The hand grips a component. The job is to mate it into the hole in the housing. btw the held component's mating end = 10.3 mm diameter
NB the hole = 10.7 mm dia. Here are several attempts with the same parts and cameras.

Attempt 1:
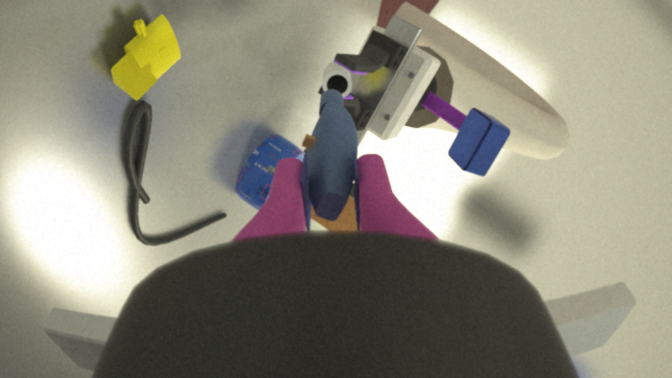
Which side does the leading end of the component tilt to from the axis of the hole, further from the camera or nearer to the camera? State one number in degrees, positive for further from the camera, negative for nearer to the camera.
-0.8

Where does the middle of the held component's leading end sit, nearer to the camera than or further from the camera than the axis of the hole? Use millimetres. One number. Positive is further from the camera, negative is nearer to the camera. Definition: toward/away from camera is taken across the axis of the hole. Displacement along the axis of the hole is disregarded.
-1
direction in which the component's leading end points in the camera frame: [-0.01, -0.56, 0.83]

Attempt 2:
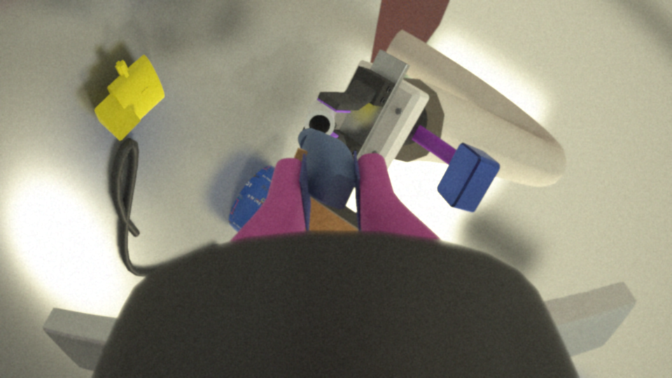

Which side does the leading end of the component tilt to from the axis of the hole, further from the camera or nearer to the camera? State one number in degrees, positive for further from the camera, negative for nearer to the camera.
12.3

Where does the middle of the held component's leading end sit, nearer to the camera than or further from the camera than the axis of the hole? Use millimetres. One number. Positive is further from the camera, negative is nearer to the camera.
1
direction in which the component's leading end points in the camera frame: [-0.17, -0.30, 0.94]

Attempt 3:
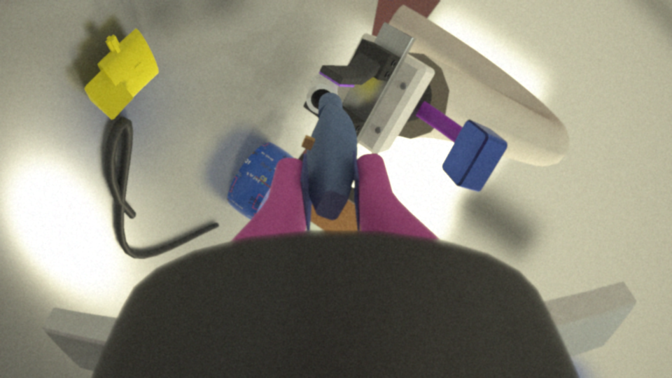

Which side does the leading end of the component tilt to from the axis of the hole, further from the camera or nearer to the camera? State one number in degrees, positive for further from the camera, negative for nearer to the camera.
0.3

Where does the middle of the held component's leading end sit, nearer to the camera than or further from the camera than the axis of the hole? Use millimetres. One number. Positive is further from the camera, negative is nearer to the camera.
-3
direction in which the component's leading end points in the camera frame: [-0.02, -0.54, 0.84]

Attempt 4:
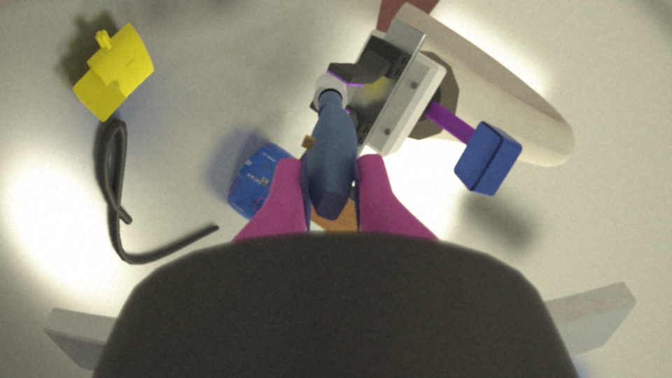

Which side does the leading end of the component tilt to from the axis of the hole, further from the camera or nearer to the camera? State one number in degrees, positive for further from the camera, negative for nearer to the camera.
0.0

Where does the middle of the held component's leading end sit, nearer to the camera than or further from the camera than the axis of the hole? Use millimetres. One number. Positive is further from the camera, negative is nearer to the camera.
0
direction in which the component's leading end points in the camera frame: [-0.02, -0.55, 0.84]
